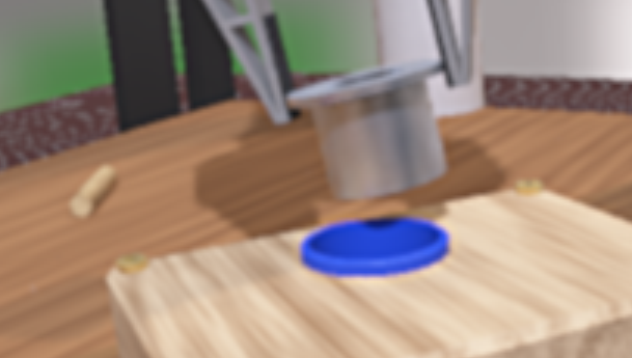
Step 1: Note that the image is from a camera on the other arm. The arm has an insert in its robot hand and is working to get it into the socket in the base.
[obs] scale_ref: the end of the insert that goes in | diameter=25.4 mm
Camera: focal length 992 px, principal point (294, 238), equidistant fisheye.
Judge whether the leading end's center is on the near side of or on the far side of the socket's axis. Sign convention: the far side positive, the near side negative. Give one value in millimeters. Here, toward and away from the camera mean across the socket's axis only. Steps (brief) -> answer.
Leading end at (389, 181), socket at (374, 238)
Gap along the axis ≈ 7.2 mm
Pushed straight in, it lands at (391, 213)
Its miss has a component of 23.9 px to the far side
Scale that way ≈ 1.37 px/mm
Offset = 23.9 / 1.37 = 17.4 mm
Final answer: 17.4
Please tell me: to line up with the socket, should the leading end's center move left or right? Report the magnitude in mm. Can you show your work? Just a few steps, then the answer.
Leading end at (389, 181), socket at (374, 238)
Gap along the axis ≈ 7.2 mm
Pushed straight in, it lands at (391, 213)
Its miss has a component of 19.1 px right
Scale that way ≈ 4.77 px/mm
Offset = 19.1 / 4.77 = 4.0 mm
Final answer: 4.0 mm left
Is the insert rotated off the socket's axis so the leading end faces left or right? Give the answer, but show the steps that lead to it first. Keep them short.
Leading end at (389, 181)
20 mm back along its center line: (368, 91)
If it were straight, that would be at (383, 89)
The difference has a component of 15.1 px left
At about 4.72 px/mm, that's 15.1 / 4.72 = 3.2 mm
Its rear end leans asin(3.2 / 20) = 9° that way, so its leading end points right
Final answer: right
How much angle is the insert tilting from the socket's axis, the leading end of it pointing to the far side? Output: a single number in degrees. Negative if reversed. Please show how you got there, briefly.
If it were straight, the insert would be seen about 76° from end-on
It's seen about 79° from end-on
Its rear end leans 79 - 76 = 3° to the far side, so its leading end points to the near side
Final answer: -3
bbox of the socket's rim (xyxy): [308, 219, 440, 260]
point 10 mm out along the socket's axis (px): (371, 190)
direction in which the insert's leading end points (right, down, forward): [0.25, 0.94, 0.23]
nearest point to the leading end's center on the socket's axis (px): (372, 204)
